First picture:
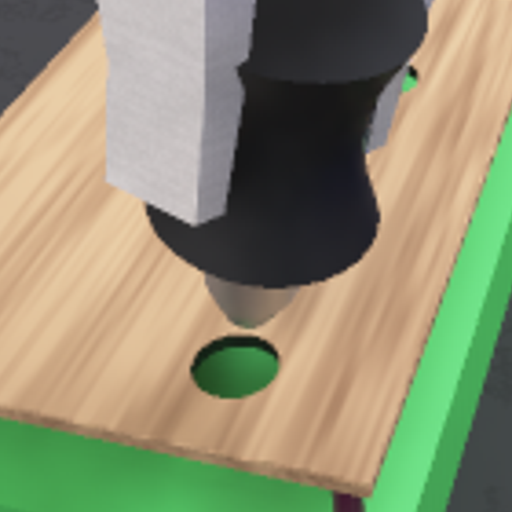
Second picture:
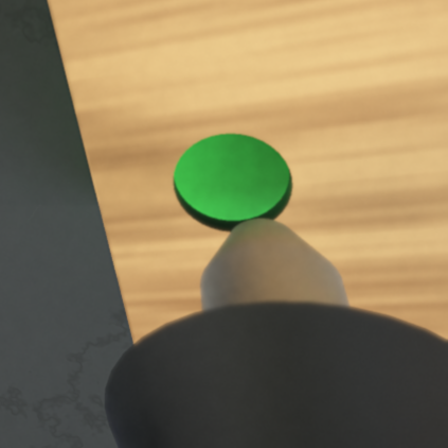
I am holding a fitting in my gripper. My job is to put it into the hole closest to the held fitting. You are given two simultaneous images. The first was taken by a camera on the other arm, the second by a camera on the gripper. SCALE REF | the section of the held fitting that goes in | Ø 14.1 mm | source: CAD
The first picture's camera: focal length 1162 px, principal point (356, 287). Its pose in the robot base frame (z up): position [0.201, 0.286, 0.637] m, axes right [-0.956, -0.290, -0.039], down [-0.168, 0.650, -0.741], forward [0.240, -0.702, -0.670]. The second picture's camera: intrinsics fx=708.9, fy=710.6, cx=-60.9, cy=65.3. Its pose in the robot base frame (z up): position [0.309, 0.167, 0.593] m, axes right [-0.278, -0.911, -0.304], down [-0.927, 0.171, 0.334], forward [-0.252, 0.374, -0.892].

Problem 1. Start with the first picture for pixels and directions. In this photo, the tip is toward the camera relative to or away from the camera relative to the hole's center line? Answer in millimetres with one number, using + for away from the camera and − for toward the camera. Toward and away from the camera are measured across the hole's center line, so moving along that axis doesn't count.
1
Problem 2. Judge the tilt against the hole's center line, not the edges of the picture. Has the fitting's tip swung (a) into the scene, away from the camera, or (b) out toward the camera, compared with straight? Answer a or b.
a
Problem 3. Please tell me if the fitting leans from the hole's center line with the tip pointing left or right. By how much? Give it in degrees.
11 degrees left
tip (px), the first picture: (247, 311)
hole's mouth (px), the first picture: (235, 365)
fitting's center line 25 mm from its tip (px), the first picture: (265, 190)
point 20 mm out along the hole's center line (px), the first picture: (220, 271)
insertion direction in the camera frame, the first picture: [0.04, 0.74, 0.67]
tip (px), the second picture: (261, 241)
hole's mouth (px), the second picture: (231, 183)
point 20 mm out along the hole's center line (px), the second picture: (243, 277)
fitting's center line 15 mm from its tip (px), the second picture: (281, 353)
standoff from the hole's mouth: 10 mm
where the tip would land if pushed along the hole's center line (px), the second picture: (253, 197)
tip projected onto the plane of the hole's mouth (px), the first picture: (254, 357)
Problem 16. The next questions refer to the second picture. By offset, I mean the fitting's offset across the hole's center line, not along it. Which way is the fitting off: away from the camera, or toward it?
away
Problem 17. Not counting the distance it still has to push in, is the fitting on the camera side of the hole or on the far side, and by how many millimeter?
On the far side, 2 mm.
